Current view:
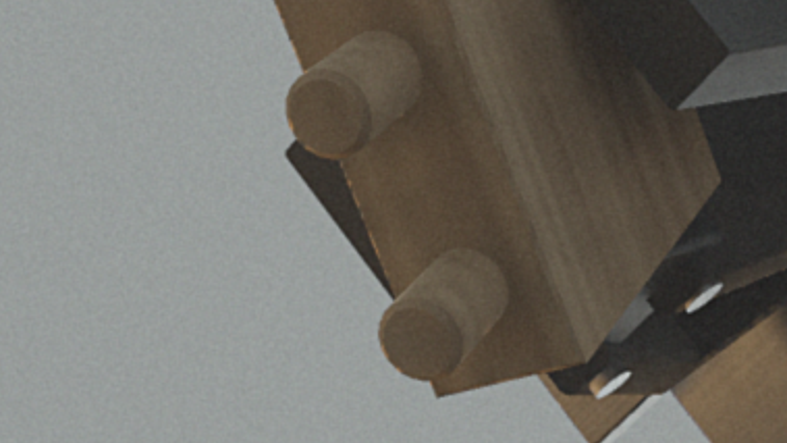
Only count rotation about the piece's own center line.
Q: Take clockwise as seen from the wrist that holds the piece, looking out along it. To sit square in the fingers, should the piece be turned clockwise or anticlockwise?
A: clockwise

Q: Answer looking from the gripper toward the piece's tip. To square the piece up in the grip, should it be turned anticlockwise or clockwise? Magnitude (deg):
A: clockwise, 28 degrees

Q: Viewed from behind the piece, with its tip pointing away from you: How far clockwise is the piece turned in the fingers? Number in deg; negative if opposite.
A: -28
